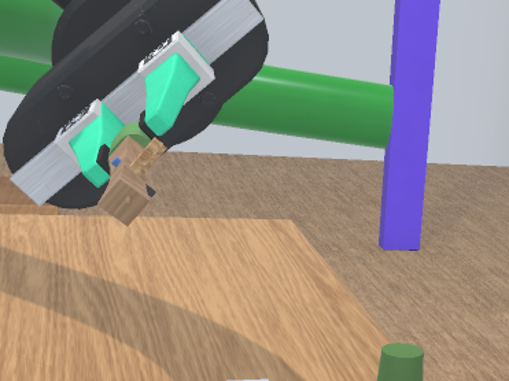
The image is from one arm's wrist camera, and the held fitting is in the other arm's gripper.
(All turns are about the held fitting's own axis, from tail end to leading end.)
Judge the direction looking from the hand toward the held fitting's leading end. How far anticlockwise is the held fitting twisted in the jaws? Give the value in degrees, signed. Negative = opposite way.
-8.3
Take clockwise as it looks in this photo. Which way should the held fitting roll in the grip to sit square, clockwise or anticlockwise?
Clockwise
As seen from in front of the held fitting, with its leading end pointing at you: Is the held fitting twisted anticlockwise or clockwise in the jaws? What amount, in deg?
8.3° anticlockwise
